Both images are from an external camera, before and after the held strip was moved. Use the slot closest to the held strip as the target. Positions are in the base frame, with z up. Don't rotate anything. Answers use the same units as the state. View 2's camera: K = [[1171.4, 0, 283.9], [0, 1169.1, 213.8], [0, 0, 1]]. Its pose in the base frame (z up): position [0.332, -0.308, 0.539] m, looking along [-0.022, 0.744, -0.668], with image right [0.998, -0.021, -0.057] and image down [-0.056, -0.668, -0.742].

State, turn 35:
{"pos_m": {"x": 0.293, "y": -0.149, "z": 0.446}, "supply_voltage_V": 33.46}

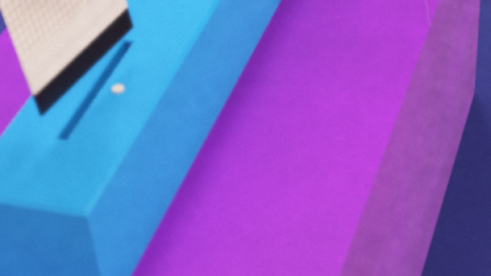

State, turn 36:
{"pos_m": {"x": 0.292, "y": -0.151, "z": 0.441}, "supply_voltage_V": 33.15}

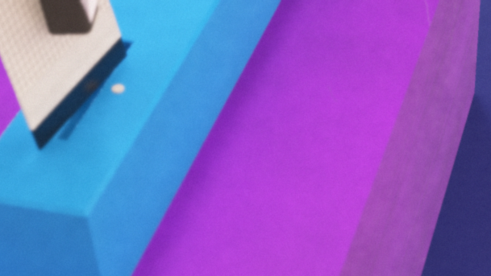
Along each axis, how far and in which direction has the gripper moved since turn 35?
{"x": -0.001, "y": -0.002, "z": -0.005}
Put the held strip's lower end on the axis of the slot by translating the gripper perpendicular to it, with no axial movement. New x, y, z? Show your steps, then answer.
Now at {"x": 0.292, "y": -0.151, "z": 0.441}
Move by {"x": 0.001, "y": 0.005, "z": 0.000}
x: 0.292 + 0.001 = 0.293
y: -0.151 + 0.005 = -0.146
z: 0.441 + 0.000 = 0.441
Final answer: {"x": 0.293, "y": -0.146, "z": 0.441}
